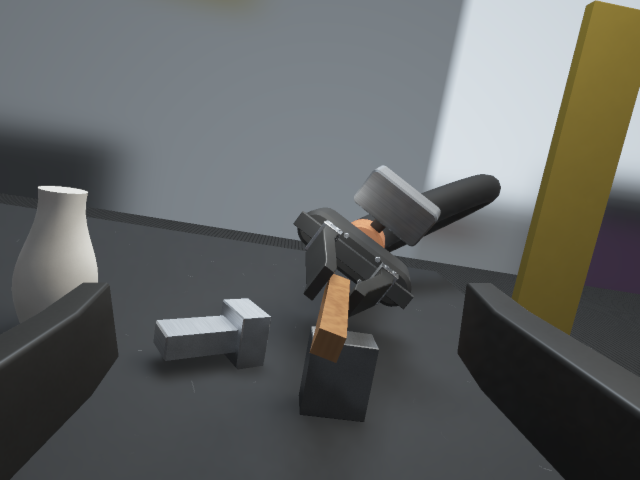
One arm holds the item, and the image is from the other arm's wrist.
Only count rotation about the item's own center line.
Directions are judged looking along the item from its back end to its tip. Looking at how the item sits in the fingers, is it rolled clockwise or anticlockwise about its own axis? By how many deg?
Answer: 16° clockwise
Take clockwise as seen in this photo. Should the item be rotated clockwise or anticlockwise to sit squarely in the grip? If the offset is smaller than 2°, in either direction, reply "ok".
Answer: Clockwise
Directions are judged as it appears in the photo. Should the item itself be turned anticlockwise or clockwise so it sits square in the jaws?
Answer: Clockwise
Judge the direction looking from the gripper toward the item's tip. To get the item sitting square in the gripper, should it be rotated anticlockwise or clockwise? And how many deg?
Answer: 16° anticlockwise
